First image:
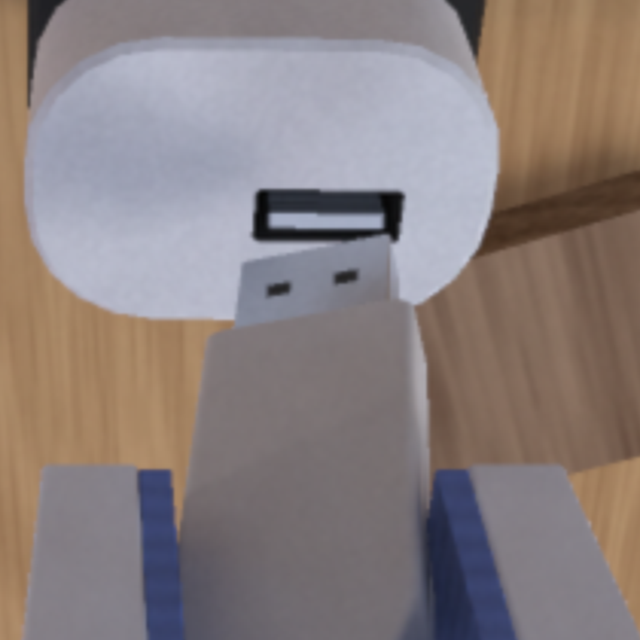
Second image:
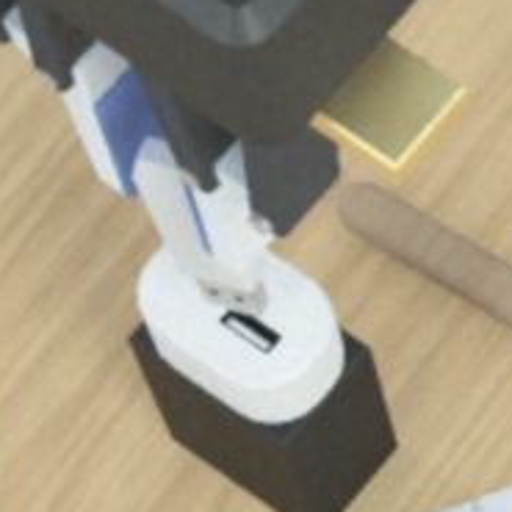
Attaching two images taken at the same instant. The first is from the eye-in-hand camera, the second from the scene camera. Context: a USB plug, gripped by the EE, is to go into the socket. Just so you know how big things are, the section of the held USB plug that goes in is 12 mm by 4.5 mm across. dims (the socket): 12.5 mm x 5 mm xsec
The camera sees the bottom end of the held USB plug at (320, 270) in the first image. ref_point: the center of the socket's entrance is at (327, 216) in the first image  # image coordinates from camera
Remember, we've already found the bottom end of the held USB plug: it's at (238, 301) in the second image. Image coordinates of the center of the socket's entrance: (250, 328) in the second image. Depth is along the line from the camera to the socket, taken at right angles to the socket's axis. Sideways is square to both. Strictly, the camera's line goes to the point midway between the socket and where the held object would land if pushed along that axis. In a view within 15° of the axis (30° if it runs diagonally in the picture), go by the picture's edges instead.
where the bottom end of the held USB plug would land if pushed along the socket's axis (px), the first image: (310, 211)
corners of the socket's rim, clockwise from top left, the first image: (255, 188), (405, 190), (398, 243), (251, 241)
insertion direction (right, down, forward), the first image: [0.04, -0.63, 0.78]
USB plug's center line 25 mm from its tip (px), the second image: (206, 233)
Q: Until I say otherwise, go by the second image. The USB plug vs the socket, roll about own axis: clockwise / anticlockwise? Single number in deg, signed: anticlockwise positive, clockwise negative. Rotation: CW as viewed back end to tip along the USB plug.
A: +17
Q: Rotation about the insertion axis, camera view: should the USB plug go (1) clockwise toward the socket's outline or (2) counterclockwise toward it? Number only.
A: 1
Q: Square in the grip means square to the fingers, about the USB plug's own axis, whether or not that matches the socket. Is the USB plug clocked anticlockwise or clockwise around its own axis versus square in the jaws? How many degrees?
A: 17° anticlockwise
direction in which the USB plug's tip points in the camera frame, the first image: [0.15, -0.62, 0.77]
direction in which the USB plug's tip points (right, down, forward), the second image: [0.05, 0.39, 0.92]
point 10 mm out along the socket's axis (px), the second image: (242, 306)
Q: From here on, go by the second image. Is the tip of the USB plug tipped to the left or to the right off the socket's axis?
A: right
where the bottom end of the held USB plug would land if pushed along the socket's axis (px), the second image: (246, 323)
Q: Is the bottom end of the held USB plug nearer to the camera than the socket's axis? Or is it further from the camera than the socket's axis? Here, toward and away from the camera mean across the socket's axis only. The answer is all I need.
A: further
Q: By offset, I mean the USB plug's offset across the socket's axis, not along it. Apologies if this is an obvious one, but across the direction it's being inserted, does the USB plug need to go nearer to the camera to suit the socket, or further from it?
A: nearer
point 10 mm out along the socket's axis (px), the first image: (337, 277)
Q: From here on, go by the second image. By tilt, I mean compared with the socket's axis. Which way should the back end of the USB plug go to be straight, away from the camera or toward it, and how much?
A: Toward the camera, 5 degrees.
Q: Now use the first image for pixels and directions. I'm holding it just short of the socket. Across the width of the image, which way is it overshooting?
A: To the left.
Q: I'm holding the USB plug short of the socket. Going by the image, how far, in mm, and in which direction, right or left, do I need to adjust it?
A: 1.3 mm, right
